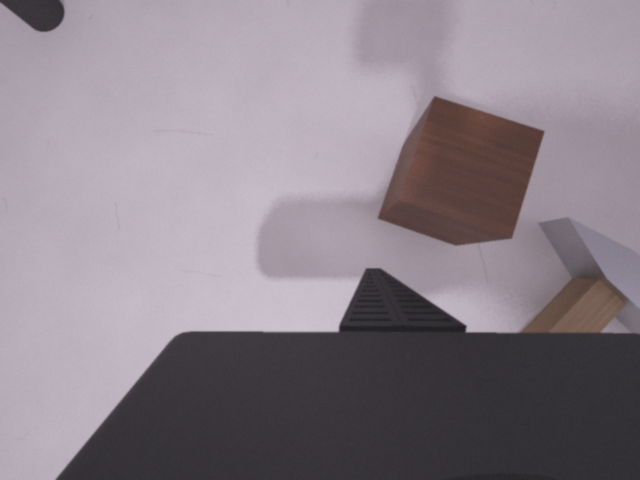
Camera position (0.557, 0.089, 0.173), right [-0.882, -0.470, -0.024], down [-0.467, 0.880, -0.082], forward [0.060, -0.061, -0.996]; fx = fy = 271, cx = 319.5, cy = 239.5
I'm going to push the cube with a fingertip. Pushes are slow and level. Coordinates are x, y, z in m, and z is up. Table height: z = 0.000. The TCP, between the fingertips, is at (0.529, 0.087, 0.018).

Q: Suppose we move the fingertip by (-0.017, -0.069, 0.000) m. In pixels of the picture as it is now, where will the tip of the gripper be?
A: (453, 189)

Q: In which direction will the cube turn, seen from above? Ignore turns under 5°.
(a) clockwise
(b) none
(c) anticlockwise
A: c

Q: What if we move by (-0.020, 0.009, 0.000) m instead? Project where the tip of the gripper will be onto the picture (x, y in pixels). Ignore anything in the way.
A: (396, 313)
